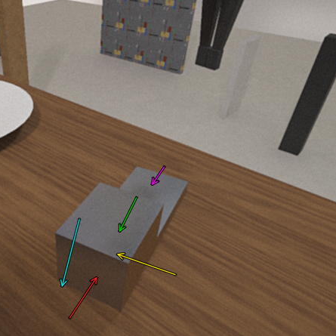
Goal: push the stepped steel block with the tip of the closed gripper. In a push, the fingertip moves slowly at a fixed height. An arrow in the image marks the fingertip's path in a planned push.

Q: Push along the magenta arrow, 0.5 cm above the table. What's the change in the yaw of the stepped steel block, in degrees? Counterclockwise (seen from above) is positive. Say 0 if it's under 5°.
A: 0
